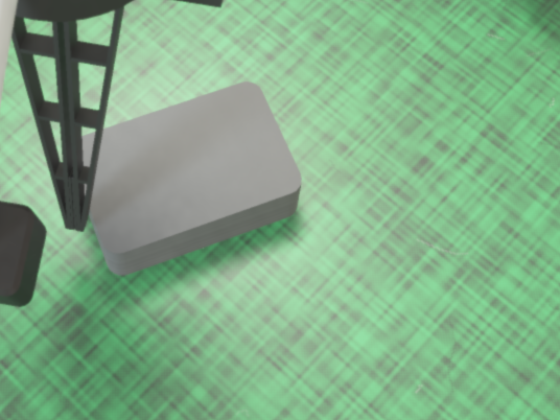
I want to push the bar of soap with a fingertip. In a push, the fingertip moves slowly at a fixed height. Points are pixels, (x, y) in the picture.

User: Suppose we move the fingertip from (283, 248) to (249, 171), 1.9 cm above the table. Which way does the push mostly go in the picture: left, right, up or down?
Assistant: up

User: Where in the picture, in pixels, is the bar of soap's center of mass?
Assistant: (185, 177)

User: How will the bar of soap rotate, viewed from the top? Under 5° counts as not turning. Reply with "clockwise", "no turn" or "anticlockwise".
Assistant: anticlockwise
